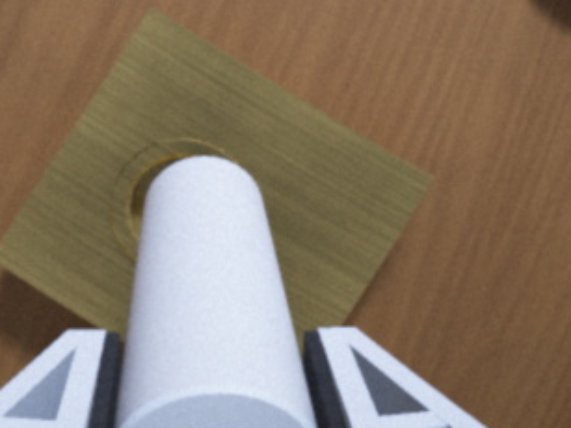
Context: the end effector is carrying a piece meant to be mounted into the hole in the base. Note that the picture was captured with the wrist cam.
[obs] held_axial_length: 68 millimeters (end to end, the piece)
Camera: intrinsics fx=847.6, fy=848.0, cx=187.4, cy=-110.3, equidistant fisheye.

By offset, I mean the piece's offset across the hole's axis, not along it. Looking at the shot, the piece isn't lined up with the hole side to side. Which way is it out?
Right
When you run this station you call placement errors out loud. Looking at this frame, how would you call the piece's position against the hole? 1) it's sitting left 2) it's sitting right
2
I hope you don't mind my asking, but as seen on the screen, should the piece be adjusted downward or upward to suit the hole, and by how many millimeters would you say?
Downward, 4.7 mm
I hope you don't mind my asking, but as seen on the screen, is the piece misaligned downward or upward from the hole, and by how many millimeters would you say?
Upward, 4.7 mm
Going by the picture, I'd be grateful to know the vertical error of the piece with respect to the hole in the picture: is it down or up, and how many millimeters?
Up, 4.7 mm
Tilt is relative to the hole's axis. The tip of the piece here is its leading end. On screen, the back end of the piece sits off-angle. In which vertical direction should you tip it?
Up
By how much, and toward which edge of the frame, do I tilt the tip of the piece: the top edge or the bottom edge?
12° toward the bottom edge
